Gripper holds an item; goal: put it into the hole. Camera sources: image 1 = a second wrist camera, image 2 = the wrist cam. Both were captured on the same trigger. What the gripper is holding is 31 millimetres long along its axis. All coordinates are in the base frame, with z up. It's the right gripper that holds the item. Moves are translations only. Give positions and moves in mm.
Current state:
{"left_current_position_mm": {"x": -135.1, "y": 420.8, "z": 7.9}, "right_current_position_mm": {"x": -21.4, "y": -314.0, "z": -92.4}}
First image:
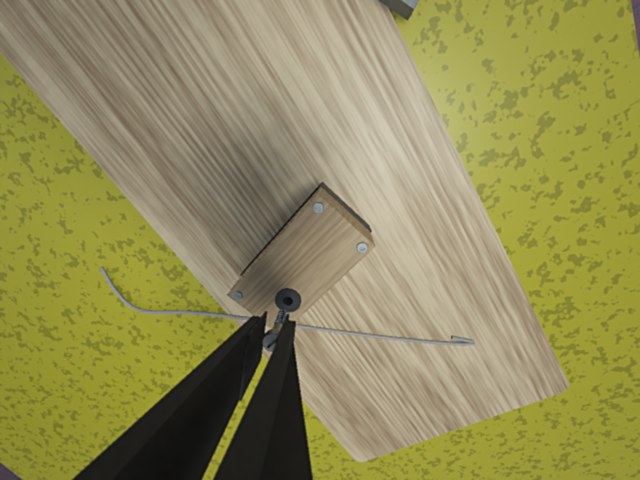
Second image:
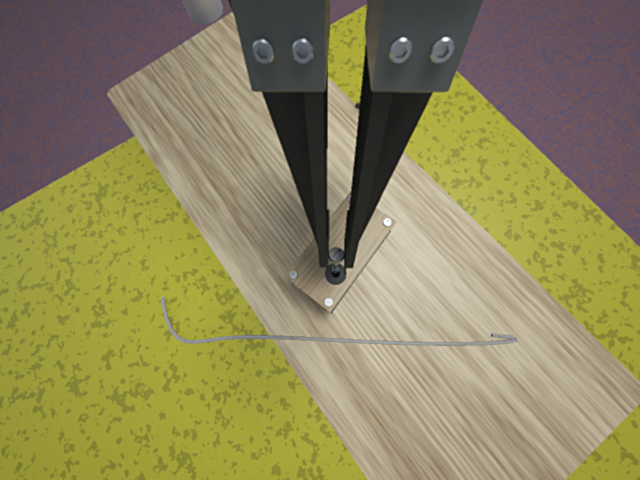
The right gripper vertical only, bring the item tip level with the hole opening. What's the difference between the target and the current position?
{"x": 0.0, "y": 0.0, "z": -13.9}
